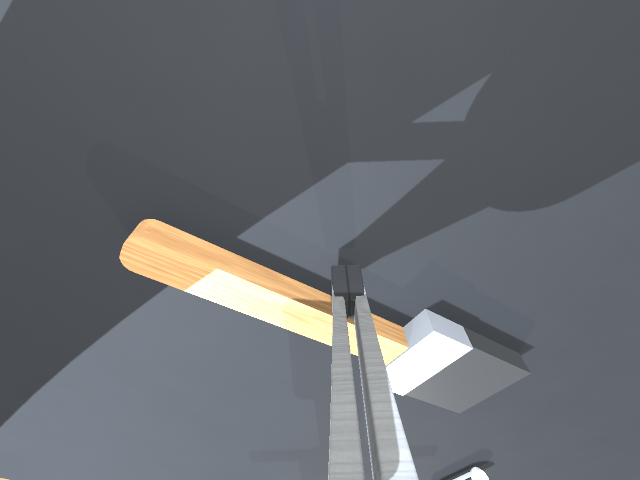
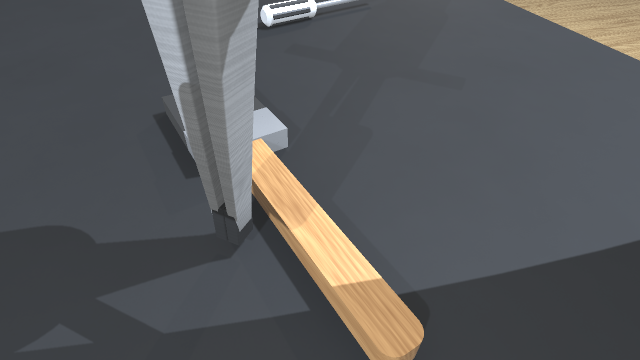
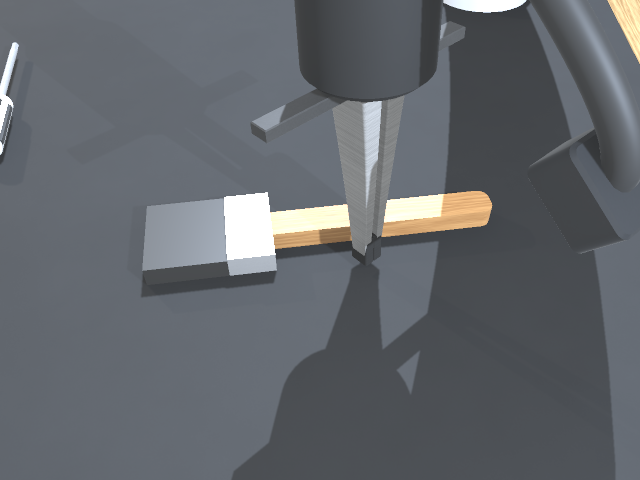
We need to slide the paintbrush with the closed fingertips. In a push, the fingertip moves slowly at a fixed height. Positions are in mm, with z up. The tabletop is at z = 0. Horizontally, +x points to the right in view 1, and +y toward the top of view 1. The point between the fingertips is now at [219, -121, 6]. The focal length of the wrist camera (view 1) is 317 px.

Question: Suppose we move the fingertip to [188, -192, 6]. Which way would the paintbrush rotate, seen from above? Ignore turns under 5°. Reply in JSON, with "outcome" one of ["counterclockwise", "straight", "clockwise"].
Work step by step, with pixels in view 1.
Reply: The push goes from [345, 274] to [281, 371].
In view 1, it goes mostly down.
The center of mass is at [385, 343].
The push's line passes left of the center of mass.
Pushing down, left of the center of mass, turns it counterclockwise.
Answer: {"outcome": "counterclockwise"}
